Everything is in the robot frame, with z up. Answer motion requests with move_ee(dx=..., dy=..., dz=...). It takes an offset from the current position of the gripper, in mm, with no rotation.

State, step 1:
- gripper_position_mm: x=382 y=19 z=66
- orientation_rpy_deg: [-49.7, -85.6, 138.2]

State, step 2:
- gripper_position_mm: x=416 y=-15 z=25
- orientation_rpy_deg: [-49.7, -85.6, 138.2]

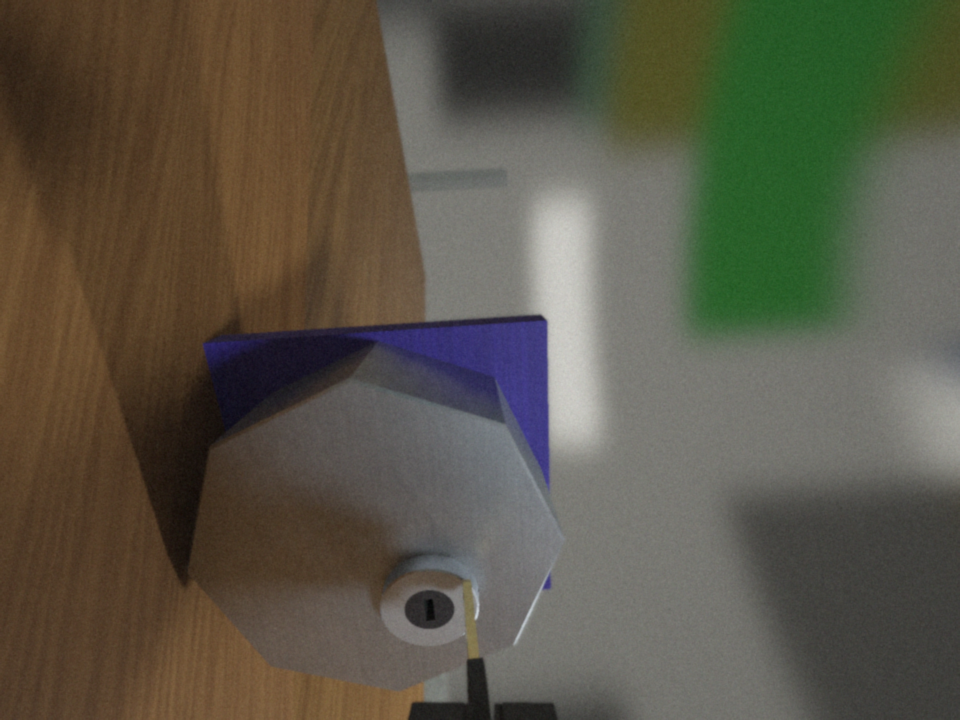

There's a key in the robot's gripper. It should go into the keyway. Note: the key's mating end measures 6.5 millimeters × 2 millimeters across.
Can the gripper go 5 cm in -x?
move_ee(dx=-50, dy=0, dz=0)

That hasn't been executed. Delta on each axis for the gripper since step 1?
x=34 y=-34 z=-41

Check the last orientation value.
[-49.7, -85.6, 138.2]

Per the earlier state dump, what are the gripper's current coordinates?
x=416 y=-15 z=25
